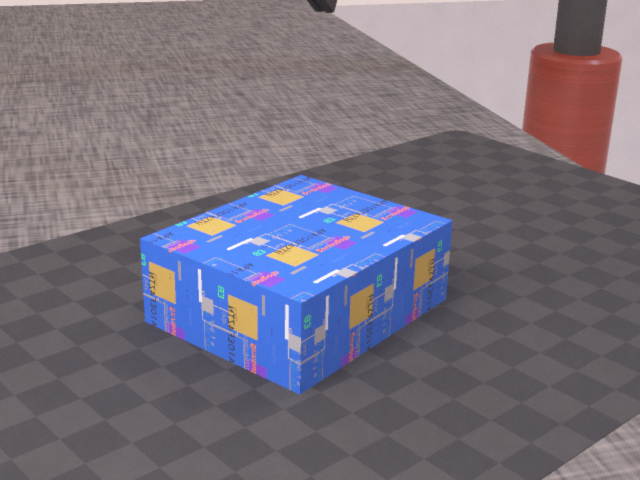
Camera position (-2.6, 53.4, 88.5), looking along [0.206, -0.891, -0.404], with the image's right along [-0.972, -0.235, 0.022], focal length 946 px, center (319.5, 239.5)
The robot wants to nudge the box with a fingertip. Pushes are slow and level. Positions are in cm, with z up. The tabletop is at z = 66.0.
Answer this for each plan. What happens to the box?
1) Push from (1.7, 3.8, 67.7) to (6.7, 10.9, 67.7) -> It slides along with almost no turn.
